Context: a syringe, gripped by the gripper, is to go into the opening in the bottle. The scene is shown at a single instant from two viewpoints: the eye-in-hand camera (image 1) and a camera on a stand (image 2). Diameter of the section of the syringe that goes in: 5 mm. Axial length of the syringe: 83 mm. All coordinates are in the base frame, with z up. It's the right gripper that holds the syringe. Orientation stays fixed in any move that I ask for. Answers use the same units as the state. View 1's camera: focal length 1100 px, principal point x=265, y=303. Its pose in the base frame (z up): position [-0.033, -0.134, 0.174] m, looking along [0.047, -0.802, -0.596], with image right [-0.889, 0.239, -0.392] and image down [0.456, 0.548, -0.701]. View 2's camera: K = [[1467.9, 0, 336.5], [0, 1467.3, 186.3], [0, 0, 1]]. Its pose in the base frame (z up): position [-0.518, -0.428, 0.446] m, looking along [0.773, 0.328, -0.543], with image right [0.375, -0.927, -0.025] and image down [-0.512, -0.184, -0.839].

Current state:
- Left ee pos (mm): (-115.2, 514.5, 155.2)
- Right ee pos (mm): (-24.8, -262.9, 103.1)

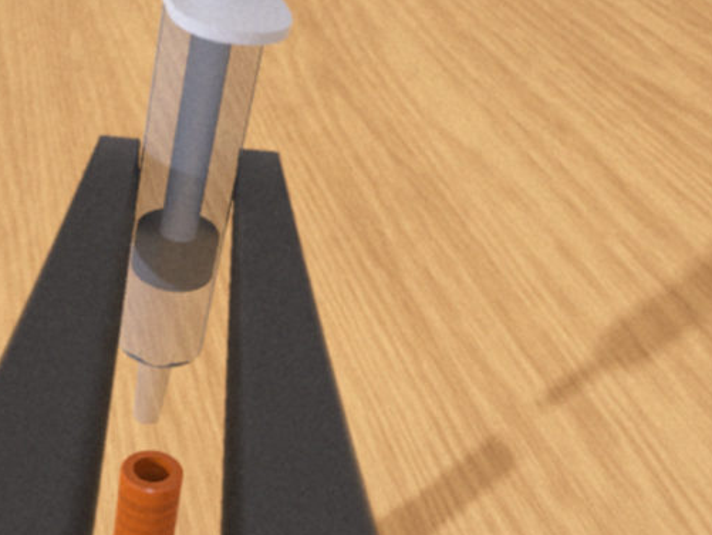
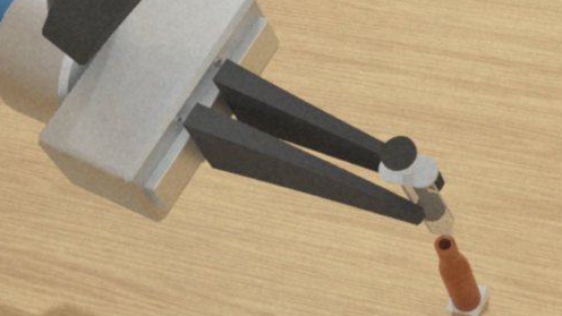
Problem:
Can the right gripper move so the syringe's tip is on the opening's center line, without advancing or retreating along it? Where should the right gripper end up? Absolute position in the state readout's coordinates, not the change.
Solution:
(-25.8, -260.1, 102.4)
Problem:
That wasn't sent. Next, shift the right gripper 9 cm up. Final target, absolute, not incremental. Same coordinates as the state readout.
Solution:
(-24.8, -262.9, 193.1)
